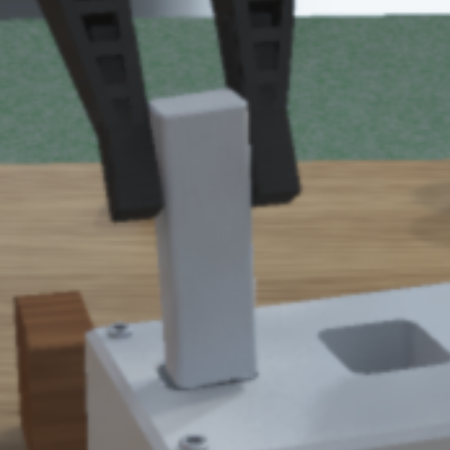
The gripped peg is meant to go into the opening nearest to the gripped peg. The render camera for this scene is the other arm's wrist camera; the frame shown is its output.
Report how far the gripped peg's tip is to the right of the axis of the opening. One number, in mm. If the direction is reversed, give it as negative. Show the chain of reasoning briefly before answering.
Bottom at (211, 371), opening at (205, 370)
Gap along the axis ≈ 1.7 mm
Pushed straight in, it lands at (211, 380)
Its miss has a component of 6.3 px to the right
Scale that way ≈ 5.67 px/mm
Offset = 6.3 / 5.67 = 1.1 mm
So: 1.1
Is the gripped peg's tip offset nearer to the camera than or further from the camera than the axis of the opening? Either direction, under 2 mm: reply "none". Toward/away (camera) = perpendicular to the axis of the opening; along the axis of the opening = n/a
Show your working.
Bottom at (211, 371), opening at (205, 370)
Gap along the axis ≈ 1.7 mm
Pushed straight in, it lands at (211, 380)
Its miss has a component of 9.7 px nearer to the camera
Scale that way ≈ 2.51 px/mm
Offset = 9.7 / 2.51 = 3.9 mm
So: Nearer
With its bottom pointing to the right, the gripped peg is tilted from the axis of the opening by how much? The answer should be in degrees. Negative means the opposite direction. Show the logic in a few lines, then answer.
Bottom at (211, 371)
30 mm back along its center line: (202, 210)
If it were straight, that would be at (213, 209)
The difference has a component of 10.9 px to the left
At about 6.05 px/mm, that's 10.9 / 6.05 = 1.8 mm
Its upper end leans asin(1.8 / 30) = 3° that way, so its bottom points to the right
So: 3
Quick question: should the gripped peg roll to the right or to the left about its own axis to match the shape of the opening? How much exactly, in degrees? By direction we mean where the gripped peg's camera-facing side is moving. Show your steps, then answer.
Across its bottom, its midline runs from (173, 378) to (248, 364)
Matched to the opening, that would run from (173, 378) to (248, 364)
So it's rolled about 0°
So: 0°
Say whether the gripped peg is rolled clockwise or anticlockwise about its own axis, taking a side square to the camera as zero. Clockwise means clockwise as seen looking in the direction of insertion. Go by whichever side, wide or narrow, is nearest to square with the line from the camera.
Anticlockwise
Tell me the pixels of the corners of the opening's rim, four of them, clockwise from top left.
(152, 362), (237, 351), (259, 378), (170, 390)
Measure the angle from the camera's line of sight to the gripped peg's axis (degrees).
63°
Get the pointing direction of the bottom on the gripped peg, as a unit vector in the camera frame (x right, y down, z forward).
[0.09, 0.88, 0.46]
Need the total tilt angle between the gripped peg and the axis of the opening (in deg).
4°
